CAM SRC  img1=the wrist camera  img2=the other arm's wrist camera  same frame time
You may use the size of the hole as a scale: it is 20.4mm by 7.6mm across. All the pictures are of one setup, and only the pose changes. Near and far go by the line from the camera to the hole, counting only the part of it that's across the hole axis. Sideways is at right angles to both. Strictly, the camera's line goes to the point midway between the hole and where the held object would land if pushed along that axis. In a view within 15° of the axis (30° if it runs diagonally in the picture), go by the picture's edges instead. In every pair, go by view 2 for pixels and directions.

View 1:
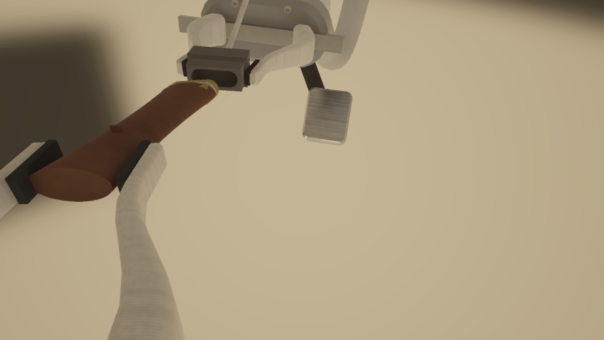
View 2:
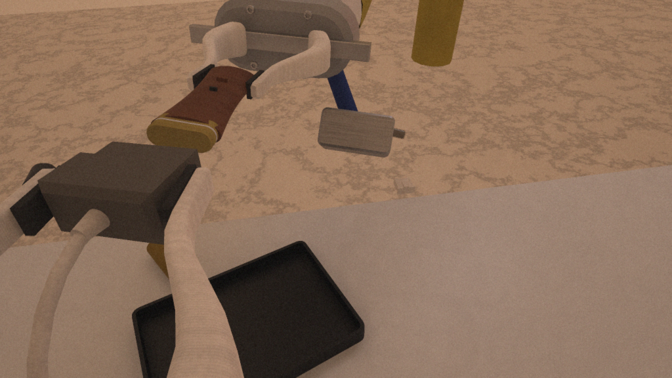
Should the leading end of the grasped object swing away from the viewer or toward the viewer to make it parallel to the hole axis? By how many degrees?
away, 10.2 degrees
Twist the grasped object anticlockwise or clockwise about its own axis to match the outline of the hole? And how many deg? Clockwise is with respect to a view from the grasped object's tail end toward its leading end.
clockwise, 10.4 degrees
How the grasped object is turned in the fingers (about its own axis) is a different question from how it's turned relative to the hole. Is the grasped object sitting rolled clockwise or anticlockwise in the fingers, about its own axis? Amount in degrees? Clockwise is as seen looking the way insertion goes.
anticlockwise, 6.5 degrees
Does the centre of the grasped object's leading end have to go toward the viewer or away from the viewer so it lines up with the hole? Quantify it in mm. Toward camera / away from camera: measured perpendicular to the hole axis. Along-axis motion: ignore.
toward, 4.3 mm
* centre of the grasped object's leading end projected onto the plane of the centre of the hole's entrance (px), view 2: (147, 166)

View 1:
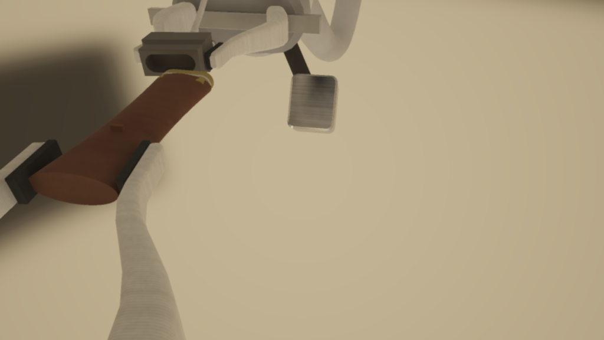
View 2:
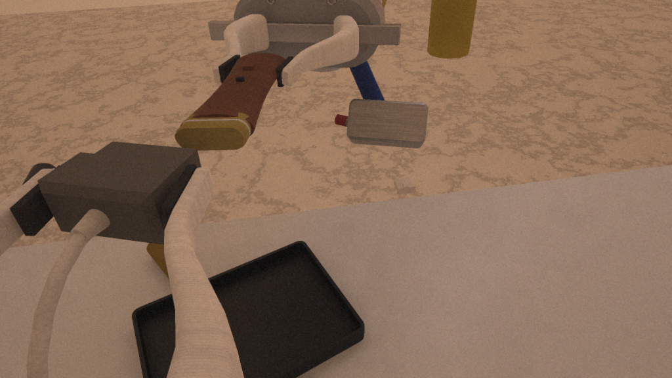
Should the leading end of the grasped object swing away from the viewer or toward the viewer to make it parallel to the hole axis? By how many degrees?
away, 6.4 degrees
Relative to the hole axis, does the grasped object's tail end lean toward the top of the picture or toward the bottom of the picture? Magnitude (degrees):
up, 5.5 degrees
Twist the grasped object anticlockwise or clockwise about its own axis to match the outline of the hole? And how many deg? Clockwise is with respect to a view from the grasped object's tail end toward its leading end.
anticlockwise, 2.0 degrees
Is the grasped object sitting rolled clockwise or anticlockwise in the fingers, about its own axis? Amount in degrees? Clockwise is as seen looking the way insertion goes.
clockwise, 1.2 degrees
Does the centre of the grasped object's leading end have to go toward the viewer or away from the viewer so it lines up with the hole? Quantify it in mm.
away, 9.3 mm
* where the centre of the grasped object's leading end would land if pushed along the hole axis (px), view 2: (192, 156)

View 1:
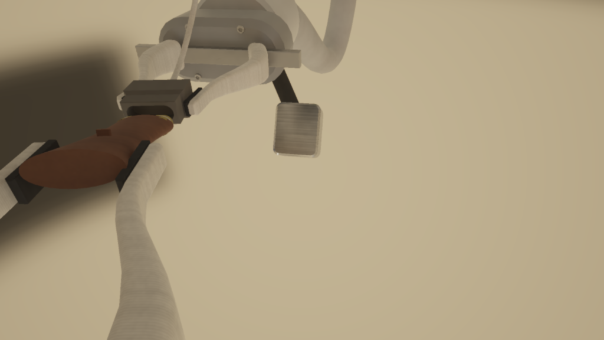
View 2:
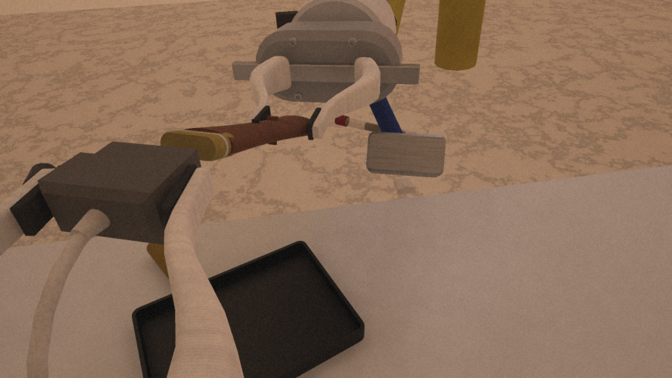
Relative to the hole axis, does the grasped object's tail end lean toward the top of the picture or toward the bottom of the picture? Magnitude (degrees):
down, 20.4 degrees
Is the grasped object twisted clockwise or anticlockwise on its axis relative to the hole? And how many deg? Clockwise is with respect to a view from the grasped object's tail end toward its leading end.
clockwise, 1.8 degrees
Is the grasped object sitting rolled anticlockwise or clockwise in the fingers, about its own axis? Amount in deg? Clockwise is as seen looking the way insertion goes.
anticlockwise, 1.5 degrees
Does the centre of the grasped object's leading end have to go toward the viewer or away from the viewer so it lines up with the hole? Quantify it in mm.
away, 1.9 mm
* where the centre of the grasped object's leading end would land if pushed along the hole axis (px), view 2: (168, 163)

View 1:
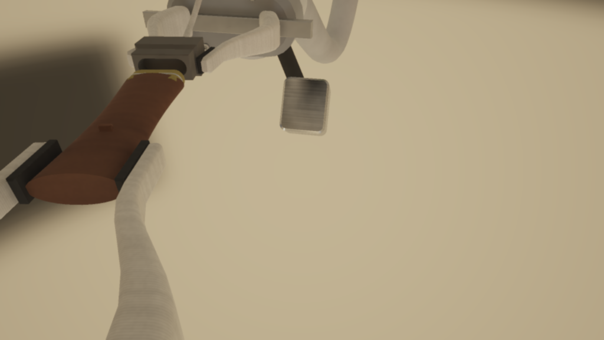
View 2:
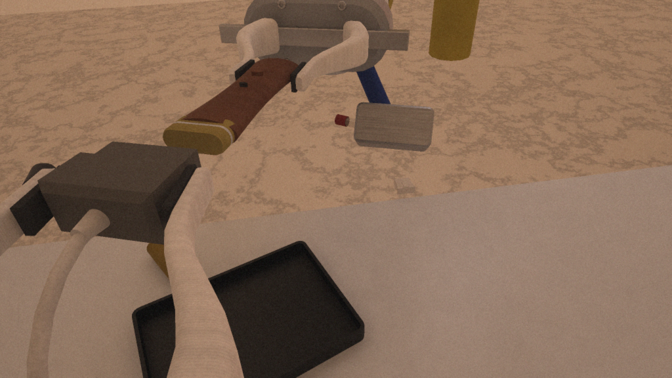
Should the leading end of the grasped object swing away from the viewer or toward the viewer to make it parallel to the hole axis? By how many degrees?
toward, 1.6 degrees
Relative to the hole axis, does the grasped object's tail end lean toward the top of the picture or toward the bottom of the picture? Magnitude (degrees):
down, 1.3 degrees
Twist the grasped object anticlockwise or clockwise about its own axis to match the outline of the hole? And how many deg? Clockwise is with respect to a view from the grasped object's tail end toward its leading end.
0.0 degrees
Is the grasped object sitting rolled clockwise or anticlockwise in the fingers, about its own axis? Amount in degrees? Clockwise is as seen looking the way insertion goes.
0.0 degrees
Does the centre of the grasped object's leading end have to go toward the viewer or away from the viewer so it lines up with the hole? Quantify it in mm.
away, 2.0 mm
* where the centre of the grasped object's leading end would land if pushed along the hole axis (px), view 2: (169, 164)
